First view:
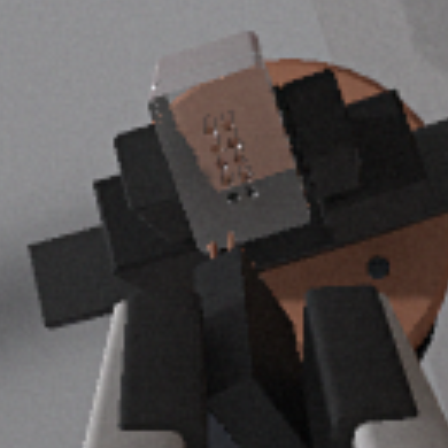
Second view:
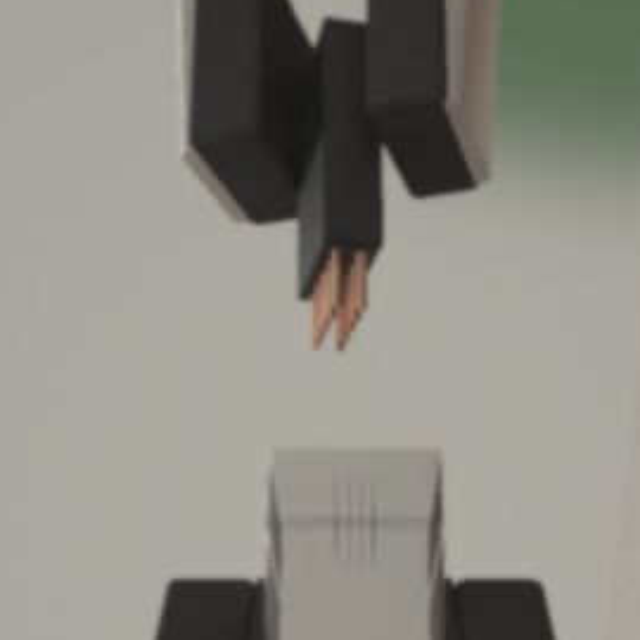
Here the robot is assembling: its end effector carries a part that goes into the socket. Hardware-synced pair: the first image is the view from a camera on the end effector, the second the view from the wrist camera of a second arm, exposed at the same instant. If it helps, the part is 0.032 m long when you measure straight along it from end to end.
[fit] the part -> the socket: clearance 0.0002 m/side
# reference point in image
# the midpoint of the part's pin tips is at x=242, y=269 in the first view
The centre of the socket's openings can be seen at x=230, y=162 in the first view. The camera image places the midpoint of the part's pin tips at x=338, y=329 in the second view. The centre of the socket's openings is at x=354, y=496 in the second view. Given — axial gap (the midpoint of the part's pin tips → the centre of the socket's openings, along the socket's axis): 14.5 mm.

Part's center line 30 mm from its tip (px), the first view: x=258, y=420
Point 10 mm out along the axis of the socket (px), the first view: x=232, y=189
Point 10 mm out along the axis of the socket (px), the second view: x=355, y=410
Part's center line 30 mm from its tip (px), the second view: x=338, y=73
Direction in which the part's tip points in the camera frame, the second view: [0.00, 0.97, -0.26]
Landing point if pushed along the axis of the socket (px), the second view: x=337, y=460
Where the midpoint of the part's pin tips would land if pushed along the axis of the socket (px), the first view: x=238, y=225
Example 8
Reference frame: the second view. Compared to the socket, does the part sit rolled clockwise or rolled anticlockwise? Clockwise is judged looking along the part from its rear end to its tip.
Anticlockwise
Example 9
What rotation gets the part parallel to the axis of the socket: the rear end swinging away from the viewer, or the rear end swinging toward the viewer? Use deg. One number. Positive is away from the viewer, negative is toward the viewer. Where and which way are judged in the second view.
6
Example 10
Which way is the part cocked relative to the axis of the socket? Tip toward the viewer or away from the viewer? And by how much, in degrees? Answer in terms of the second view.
Away, 6°
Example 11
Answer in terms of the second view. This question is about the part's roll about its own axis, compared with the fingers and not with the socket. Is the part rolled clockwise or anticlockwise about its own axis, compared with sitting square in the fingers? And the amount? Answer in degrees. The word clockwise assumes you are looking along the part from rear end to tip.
Anticlockwise, 31°
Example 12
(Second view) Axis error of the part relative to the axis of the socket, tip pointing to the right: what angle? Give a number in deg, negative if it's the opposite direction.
0
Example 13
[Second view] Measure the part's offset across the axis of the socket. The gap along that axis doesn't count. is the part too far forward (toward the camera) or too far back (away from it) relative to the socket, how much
too far forward, 9.3 mm
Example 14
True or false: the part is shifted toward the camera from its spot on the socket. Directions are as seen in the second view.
True
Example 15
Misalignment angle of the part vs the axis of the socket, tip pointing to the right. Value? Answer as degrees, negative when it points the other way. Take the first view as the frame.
-1
